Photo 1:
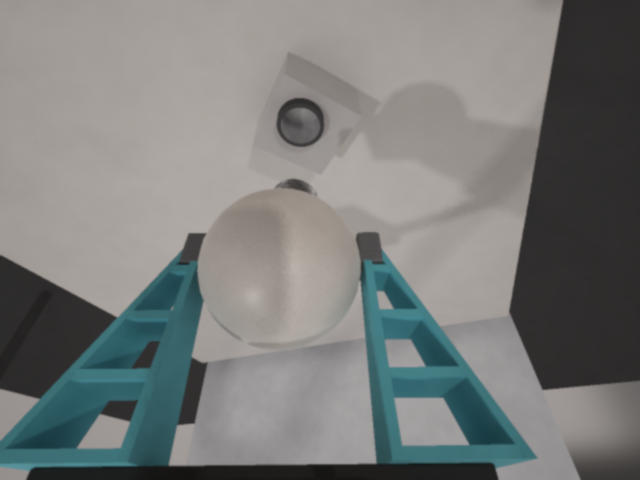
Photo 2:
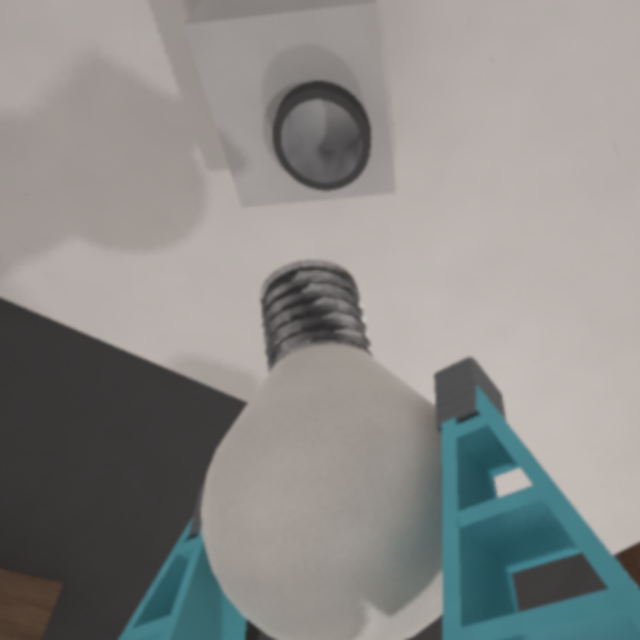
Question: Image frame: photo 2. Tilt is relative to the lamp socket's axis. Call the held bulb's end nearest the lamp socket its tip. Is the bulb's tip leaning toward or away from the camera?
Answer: It's leaning toward the camera.

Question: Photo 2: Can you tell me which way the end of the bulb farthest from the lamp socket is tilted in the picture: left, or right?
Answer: Right

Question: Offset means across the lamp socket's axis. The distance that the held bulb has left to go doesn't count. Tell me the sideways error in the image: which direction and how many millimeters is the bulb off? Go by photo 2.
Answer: Right, 3.5 mm

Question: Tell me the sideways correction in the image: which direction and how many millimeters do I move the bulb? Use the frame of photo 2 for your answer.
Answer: Left, 3.5 mm

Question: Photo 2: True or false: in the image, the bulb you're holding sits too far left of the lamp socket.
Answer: False

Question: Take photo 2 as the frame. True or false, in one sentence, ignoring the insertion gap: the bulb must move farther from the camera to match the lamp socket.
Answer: False, it must not move farther from the camera.

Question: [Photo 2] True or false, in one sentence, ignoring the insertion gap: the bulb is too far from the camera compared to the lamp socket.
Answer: True, it is too far from the camera.
